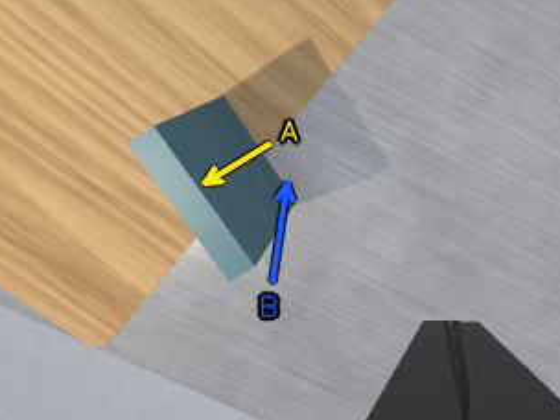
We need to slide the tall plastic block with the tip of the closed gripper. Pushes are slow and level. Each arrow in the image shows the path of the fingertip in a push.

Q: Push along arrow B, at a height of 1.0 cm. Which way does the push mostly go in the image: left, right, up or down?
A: up

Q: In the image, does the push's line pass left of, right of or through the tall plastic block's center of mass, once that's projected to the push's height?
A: Right of it

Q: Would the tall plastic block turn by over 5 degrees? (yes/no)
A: yes
